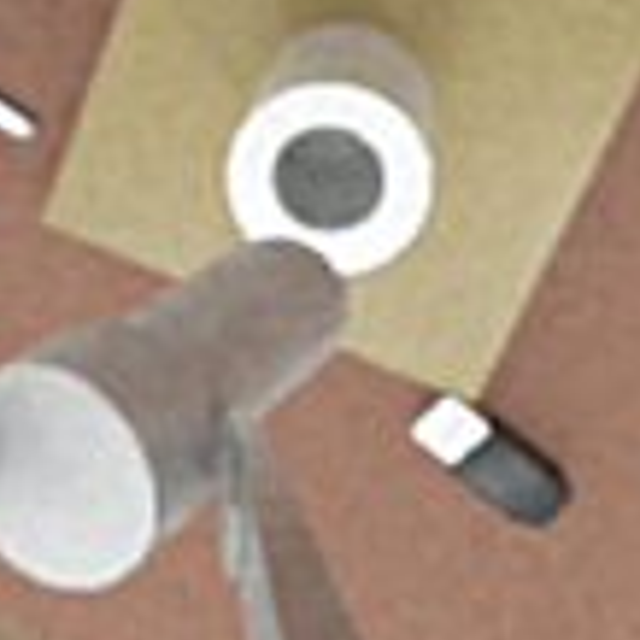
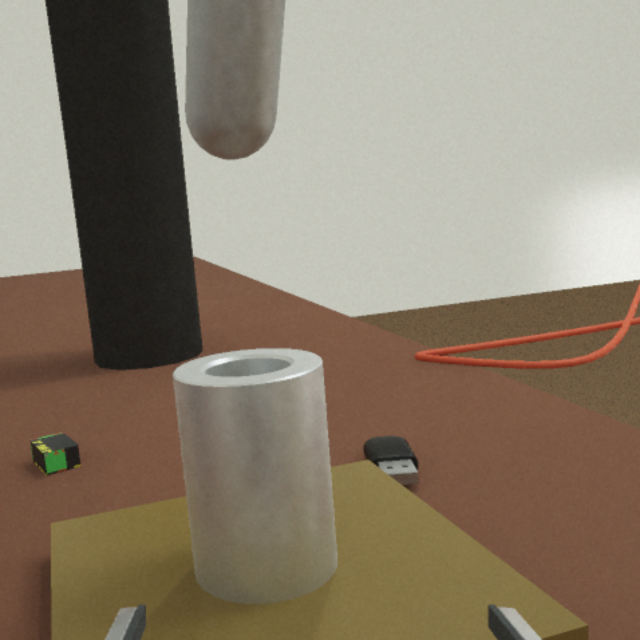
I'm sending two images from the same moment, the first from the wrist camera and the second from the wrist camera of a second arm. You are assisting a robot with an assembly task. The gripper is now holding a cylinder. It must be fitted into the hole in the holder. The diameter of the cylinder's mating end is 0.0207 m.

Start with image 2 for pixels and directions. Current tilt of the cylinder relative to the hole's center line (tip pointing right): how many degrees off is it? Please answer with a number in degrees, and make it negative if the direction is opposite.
-8
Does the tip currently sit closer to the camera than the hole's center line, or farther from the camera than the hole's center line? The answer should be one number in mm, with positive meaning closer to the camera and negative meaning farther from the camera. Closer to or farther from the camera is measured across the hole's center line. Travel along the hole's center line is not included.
0
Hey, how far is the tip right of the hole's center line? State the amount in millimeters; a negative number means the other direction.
0
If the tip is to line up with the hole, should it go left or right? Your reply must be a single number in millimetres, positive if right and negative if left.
0
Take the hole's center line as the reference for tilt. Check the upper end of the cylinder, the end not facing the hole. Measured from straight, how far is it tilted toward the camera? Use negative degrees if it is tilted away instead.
17°
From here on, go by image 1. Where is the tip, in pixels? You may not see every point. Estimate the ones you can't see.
(305,282)
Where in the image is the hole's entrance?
(327,181)
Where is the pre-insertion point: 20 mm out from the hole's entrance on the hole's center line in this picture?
(320,217)
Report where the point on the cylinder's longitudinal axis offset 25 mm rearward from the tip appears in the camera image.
(235,336)
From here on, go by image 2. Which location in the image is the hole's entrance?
(247,364)
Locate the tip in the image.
(228,157)
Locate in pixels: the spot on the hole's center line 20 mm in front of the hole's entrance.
(239,283)
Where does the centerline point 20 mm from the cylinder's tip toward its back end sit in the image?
(233,67)
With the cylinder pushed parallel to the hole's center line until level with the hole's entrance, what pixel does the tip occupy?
(248,364)
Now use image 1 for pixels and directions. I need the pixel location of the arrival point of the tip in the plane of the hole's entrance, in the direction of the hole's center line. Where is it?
(327,181)
